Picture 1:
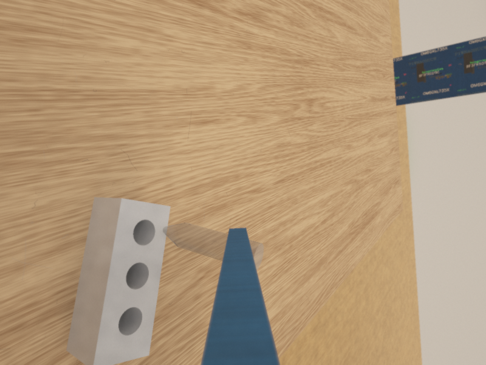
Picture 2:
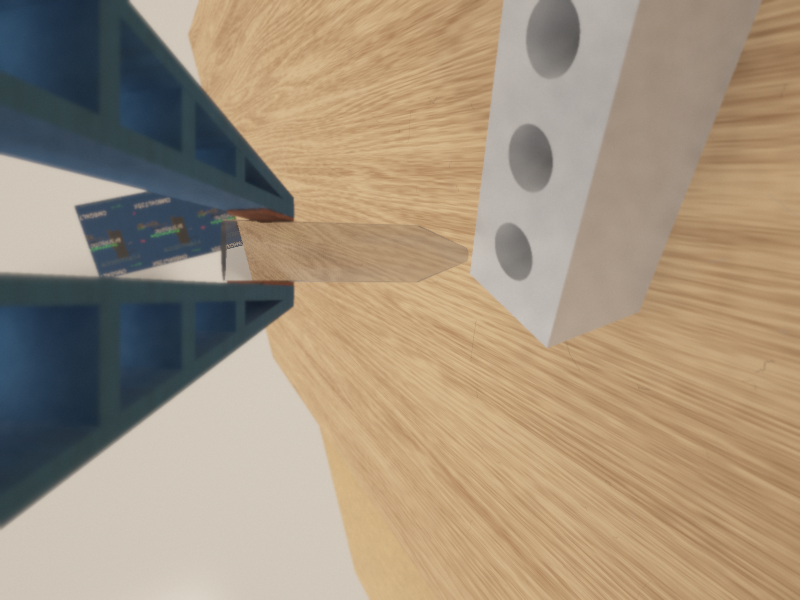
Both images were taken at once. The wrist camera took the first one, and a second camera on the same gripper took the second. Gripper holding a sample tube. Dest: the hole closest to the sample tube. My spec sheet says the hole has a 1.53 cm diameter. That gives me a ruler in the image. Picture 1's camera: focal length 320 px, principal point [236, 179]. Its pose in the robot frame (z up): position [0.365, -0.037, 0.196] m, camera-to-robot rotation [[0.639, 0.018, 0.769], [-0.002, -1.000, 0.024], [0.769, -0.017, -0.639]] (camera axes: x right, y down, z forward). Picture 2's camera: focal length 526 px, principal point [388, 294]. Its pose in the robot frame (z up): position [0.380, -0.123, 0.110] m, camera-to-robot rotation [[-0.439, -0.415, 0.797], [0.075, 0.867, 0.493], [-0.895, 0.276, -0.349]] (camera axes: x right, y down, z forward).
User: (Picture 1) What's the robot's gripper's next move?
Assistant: Tilt the sample tube's tail end 7.0 degrees toward the top of the picture and 16.8 degrees toward the viewer, pivoting on its leading end. Shift the sample tube 3 mm toward the bottom of the picture and 8 mm toward the viewer. Then guide it straight in.
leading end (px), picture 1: [164, 229]
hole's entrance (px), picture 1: [144, 232]
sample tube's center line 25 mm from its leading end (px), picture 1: [200, 240]
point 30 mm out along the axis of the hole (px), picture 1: [177, 237]
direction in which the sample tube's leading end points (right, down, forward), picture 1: [-0.89, -0.17, 0.42]
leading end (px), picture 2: [466, 254]
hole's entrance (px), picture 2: [512, 252]
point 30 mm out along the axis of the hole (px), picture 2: [408, 283]
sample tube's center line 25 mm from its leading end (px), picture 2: [372, 253]
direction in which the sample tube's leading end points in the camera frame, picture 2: [0.98, 0.00, 0.22]
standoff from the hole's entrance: 9 mm
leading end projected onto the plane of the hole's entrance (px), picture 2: [493, 246]
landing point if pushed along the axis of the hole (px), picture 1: [155, 228]
